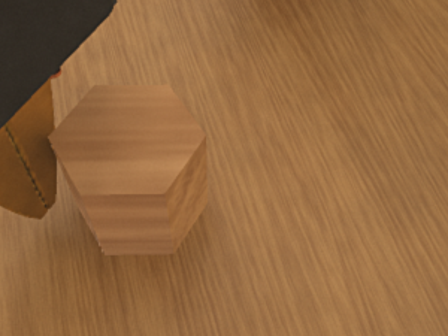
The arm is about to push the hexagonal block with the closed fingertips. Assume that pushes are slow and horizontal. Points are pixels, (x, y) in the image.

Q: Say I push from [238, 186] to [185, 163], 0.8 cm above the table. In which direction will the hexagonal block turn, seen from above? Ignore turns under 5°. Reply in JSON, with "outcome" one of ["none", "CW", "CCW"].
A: {"outcome": "CCW"}
